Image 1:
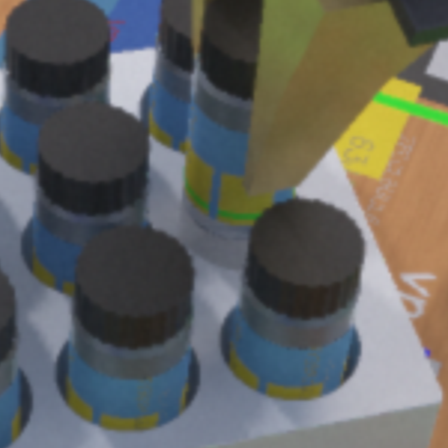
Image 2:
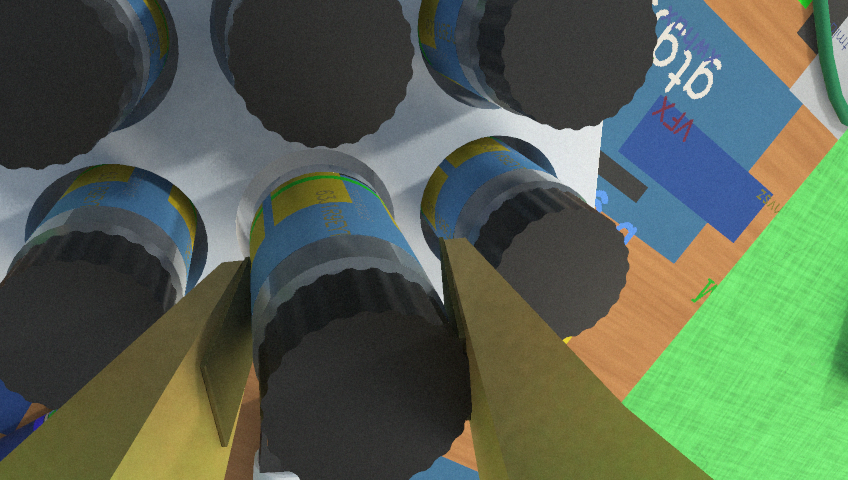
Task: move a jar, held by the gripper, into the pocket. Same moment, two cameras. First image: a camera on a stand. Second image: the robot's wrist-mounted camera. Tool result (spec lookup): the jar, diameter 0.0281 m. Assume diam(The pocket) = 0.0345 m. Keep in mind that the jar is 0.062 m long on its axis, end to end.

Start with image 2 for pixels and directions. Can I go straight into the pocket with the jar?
No. Shift the jar 2.5 mm further from the camera. Then guide it straight in.
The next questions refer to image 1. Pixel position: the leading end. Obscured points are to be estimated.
(237, 203)
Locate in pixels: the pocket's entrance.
(243, 220)
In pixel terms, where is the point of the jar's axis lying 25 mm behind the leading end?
(245, 135)
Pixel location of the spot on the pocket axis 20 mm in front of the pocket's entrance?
(250, 167)
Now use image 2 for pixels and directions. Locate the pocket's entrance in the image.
(317, 225)
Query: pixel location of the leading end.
(319, 227)
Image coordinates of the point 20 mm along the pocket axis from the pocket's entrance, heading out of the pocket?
(328, 262)
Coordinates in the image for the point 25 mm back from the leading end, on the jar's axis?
(334, 278)
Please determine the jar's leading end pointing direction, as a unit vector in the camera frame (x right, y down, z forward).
[-0.25, -0.37, 0.89]
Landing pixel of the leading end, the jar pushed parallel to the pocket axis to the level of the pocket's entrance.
(315, 215)
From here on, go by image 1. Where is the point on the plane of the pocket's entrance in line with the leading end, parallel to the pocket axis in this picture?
(234, 222)
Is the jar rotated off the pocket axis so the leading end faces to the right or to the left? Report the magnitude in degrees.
0°
